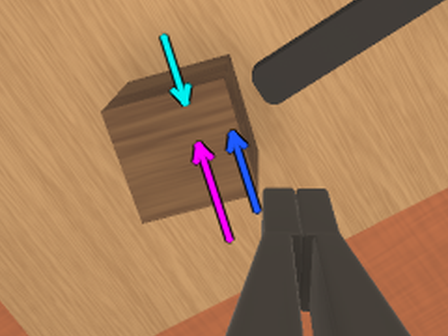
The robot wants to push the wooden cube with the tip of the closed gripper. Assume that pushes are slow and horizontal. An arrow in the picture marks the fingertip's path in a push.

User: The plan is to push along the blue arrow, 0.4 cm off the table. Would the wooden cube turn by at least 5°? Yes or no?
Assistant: Yes

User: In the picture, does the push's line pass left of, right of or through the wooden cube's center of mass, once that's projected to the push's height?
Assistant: Right of it

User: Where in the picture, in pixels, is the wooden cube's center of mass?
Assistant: [188, 133]

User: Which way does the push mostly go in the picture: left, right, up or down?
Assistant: up

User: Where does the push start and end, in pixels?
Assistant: From [257, 210] to [232, 133]
